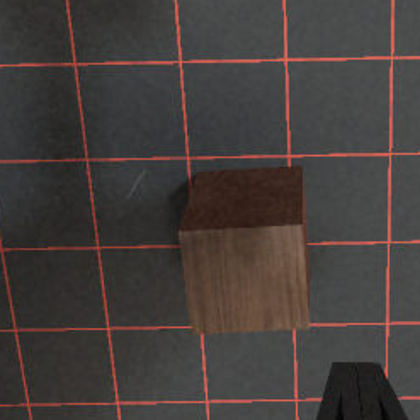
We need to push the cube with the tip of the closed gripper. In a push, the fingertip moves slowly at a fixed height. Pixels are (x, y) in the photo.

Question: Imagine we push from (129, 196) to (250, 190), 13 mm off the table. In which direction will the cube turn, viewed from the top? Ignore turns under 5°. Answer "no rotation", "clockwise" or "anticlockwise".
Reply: clockwise

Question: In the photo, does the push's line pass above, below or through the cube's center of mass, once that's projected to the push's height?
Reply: Above it

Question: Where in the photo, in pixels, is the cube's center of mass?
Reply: (250, 245)

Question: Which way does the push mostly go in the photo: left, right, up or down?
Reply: right
